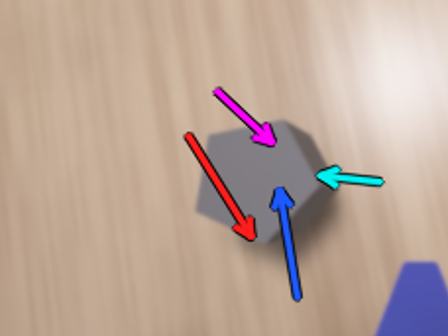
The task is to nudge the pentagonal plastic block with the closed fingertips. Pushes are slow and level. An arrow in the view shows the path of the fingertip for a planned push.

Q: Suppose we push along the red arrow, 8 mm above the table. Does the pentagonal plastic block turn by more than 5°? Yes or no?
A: Yes
